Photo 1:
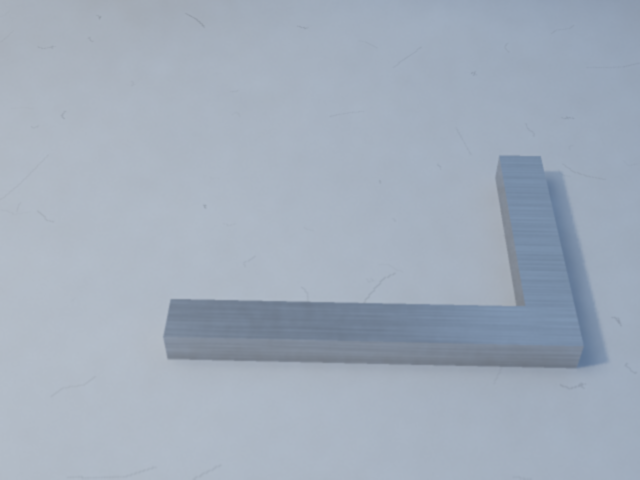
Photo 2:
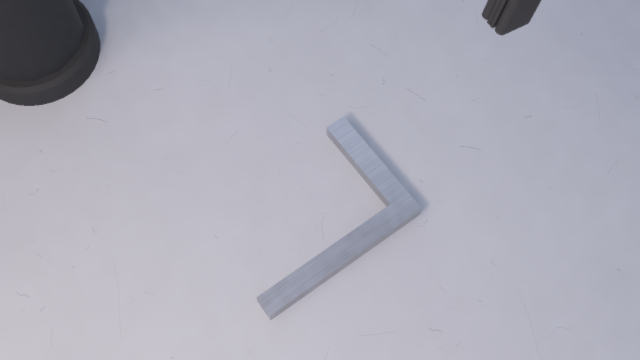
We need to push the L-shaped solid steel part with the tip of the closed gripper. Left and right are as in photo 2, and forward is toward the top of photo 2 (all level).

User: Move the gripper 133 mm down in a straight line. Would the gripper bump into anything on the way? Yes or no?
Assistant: No
